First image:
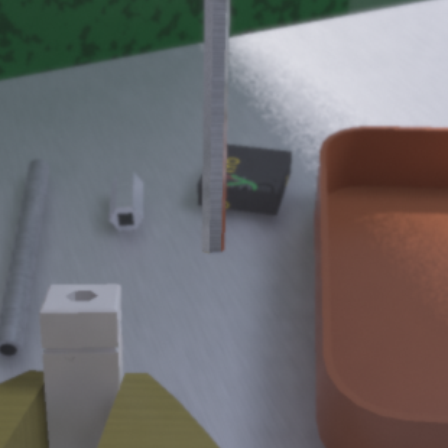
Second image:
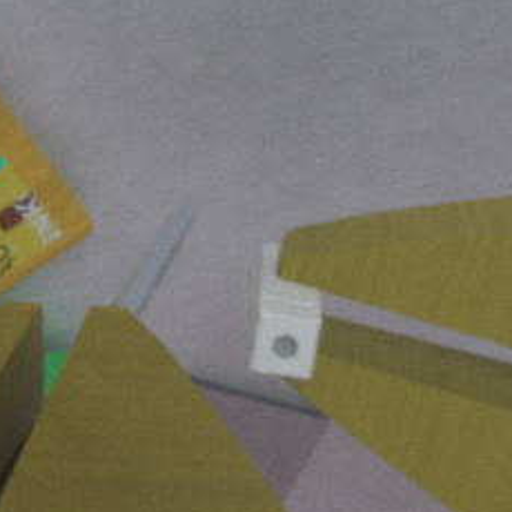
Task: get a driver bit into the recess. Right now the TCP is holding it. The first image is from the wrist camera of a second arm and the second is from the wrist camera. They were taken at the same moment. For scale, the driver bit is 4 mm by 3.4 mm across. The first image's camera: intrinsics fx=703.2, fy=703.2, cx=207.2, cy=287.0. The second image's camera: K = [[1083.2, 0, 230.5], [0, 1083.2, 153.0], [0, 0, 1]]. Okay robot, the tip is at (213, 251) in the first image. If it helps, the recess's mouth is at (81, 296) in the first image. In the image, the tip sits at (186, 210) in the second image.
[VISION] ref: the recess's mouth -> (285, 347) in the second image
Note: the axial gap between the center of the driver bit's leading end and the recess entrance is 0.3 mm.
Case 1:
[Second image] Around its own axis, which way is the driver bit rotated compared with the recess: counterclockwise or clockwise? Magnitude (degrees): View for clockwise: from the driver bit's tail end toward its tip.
counterclockwise, 7°
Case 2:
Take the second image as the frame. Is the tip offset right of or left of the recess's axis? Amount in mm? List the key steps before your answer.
Tip at (186, 210), recess at (285, 347)
Gap along the axis ≈ 0.3 mm
Pushed straight in, it lands at (186, 210)
Its miss has a component of 113.4 px left
Scale that way ≈ 6.4 px/mm
Offset = 113.4 / 6.4 = 17.7 mm
Answer: left, 17.7 mm
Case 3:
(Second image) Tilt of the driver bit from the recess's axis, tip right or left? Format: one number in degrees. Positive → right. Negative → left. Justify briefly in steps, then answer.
Tip at (186, 210)
30 mm back along its center line: (141, 284)
If it were straight, that would be at (165, 289)
The difference has a component of 24.1 px left
At about 7.87 px/mm, that's 24.1 / 7.87 = 3.1 mm
Its tail end leans asin(3.1 / 30) = 6° that way, so its tip points right
Answer: +6
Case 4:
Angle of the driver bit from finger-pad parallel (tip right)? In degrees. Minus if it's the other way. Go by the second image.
+6
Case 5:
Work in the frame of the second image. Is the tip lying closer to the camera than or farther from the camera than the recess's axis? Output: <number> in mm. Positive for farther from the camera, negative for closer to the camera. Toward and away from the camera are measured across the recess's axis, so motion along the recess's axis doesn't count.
-21.0
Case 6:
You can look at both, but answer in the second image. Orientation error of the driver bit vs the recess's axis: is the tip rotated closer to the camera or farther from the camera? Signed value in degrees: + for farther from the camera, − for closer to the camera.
0
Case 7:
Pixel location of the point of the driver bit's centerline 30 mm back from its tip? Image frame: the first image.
(216, 65)
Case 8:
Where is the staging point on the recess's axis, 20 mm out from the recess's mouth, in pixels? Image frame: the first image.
(74, 155)
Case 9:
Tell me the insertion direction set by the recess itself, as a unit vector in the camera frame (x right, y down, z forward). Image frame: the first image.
[-0.02, 0.93, 0.37]
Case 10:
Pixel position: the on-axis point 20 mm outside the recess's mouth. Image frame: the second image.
(284, 411)
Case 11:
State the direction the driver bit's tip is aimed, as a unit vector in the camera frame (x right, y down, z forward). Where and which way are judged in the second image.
[0.15, -0.26, 0.95]
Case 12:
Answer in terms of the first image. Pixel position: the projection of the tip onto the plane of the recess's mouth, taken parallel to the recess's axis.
(213, 253)
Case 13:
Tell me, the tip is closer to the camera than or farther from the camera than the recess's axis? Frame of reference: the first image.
farther
